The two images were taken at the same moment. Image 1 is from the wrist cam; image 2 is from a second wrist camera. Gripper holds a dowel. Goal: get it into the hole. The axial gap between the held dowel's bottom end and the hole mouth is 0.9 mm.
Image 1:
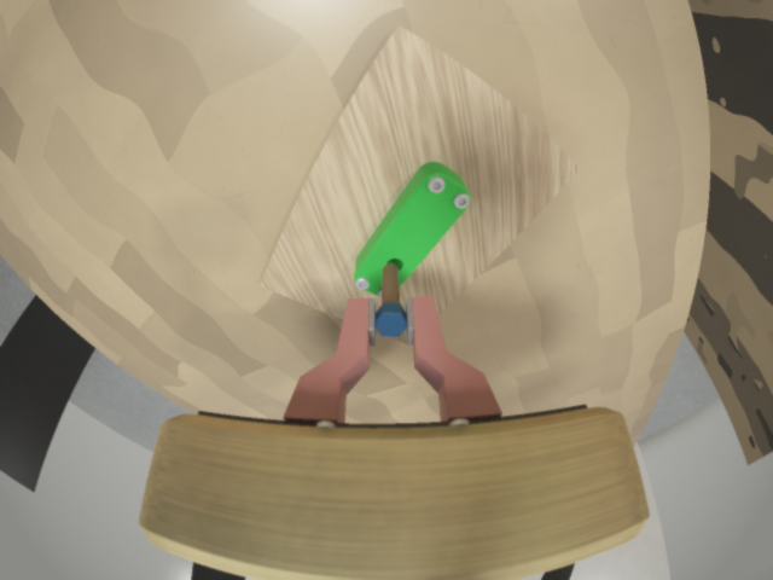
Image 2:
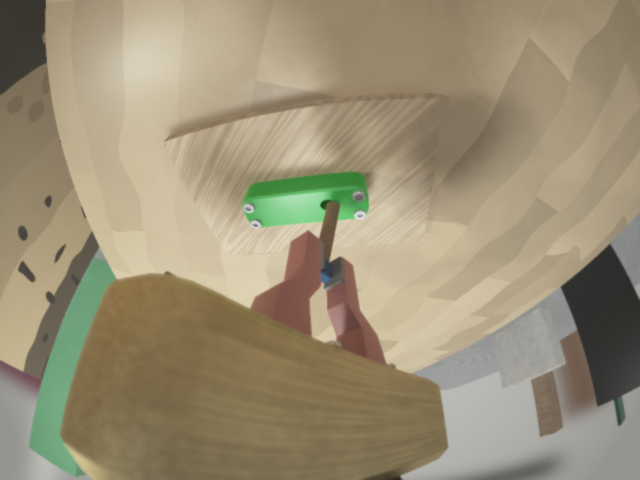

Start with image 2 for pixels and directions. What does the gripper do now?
Tilt the dowel's rear end 9° right and 8° closer to the camera, pivoting on its tip. Move the dowel 3 mm left. Then push it straight in.
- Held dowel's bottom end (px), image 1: [390, 270]
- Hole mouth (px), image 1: [394, 265]
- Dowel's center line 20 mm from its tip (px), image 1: [390, 292]
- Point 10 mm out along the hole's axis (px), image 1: [395, 278]
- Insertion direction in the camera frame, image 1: [0.00, -0.68, 0.74]
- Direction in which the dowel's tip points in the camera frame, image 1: [0.00, -0.51, 0.86]
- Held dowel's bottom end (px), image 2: [333, 206]
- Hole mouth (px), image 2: [327, 205]
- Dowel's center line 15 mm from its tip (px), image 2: [328, 227]
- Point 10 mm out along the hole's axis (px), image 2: [326, 217]
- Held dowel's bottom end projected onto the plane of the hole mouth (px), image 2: [333, 205]
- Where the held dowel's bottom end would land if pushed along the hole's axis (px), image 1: [390, 269]
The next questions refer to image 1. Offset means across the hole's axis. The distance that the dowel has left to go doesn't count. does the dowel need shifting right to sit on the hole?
yes
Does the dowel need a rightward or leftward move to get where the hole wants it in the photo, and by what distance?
Rightward, 2 mm
